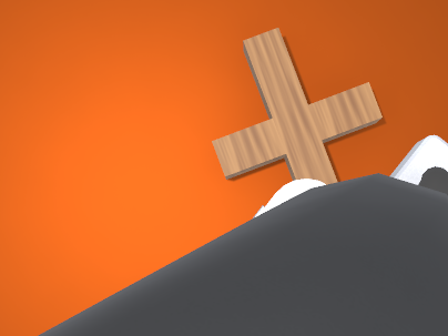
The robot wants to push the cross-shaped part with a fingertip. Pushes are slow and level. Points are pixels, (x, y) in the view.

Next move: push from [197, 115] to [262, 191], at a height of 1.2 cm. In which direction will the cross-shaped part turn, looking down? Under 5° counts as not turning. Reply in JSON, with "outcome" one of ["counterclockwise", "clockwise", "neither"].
{"outcome": "counterclockwise"}
